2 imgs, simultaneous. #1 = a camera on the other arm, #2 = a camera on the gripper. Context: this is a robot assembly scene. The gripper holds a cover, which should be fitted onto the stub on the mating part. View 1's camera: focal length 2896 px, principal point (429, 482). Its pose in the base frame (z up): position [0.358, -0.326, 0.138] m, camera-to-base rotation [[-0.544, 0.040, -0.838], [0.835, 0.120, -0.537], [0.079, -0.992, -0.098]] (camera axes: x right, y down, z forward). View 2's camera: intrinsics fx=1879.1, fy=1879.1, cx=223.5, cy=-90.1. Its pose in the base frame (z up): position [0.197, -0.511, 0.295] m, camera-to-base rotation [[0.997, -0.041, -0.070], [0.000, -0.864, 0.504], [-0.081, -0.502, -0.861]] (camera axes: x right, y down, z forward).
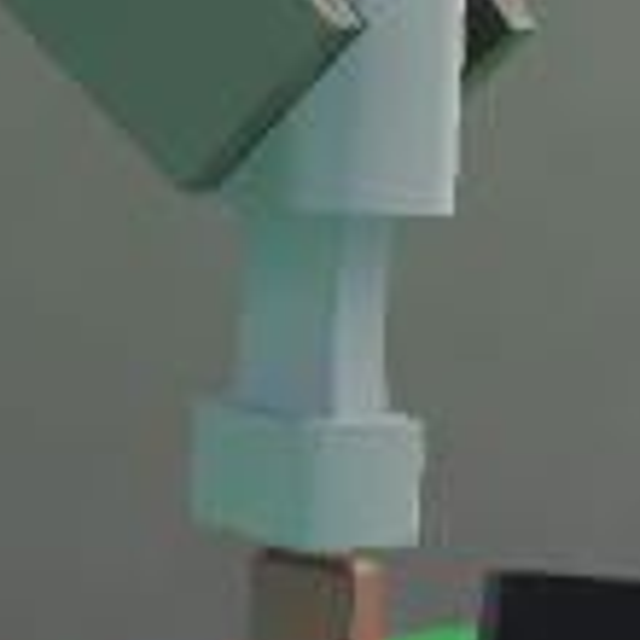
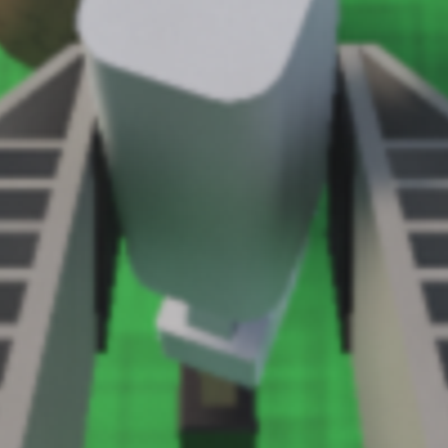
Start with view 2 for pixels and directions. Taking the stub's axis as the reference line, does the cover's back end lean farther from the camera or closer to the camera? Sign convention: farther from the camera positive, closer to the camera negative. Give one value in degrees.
+0.1
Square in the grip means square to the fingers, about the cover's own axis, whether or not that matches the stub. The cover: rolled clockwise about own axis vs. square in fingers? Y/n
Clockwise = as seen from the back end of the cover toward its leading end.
yes
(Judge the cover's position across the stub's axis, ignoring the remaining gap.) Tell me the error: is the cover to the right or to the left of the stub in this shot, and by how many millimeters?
To the right, 1.9 millimeters
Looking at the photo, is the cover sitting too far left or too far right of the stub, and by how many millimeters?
Too far right, 1.9 mm
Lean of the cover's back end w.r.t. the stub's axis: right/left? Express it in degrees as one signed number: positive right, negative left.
-1.6
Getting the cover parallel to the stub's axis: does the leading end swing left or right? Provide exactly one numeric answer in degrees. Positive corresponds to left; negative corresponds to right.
+1.6
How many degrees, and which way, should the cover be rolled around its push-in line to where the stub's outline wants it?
20.5° counterclockwise.
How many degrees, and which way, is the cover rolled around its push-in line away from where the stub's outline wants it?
20.5° clockwise.
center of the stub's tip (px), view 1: (316, 552)
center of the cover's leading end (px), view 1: (302, 533)
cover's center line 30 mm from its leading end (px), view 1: (320, 128)
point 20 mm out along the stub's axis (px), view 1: (323, 287)
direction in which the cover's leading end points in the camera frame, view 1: [-0.05, 0.99, 0.14]
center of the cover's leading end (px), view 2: (236, 298)
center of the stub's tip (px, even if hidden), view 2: (217, 304)
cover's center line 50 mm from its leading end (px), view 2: (221, 88)
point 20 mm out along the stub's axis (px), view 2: (217, 234)
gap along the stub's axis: 1.7 mm
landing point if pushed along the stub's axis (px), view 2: (236, 304)
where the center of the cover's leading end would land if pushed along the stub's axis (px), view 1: (301, 556)
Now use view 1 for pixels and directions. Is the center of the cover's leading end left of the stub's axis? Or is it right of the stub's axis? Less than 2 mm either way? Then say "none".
none
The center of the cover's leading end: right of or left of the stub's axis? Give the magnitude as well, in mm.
left, 1.1 mm
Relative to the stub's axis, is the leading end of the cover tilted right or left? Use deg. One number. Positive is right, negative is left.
-1.0
